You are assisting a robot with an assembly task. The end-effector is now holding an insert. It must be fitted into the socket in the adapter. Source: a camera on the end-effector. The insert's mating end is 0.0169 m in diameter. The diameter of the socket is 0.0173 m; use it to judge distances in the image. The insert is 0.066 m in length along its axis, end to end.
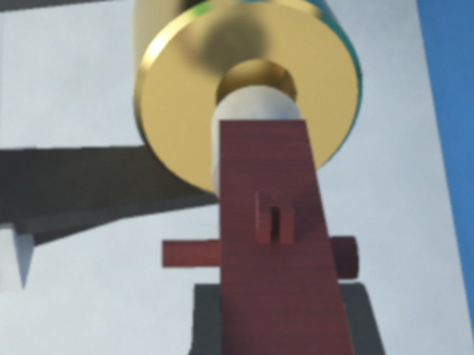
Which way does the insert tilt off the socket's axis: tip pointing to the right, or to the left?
right
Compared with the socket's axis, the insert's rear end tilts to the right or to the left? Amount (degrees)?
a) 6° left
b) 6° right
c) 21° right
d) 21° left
a
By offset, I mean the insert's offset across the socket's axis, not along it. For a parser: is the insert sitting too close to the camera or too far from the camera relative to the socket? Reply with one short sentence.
It is too close to the camera.
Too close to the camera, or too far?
Too close.
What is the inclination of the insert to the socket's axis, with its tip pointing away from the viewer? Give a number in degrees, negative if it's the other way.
-2
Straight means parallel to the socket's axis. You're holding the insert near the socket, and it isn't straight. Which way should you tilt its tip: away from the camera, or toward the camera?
away
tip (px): (256, 122)
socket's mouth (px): (256, 96)
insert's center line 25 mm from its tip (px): (265, 211)
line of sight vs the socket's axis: 31°
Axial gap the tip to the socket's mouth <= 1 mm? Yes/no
no
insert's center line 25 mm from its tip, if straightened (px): (280, 203)
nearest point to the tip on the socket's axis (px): (269, 137)
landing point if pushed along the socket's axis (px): (244, 82)
